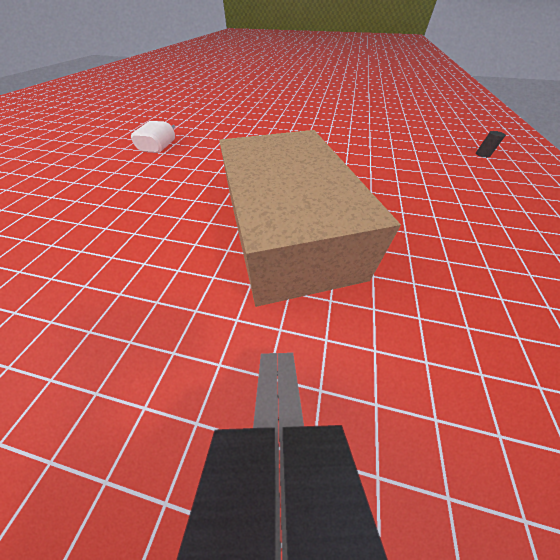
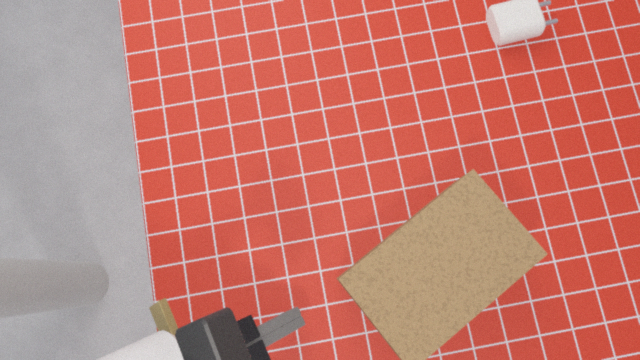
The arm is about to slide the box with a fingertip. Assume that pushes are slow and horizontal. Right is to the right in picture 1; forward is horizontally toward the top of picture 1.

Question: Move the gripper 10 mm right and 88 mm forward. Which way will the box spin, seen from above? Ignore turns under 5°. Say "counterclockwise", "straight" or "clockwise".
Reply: straight

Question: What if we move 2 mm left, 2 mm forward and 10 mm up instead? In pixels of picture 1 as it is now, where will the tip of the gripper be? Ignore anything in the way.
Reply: [272, 357]

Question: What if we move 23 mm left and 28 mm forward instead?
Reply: [238, 317]
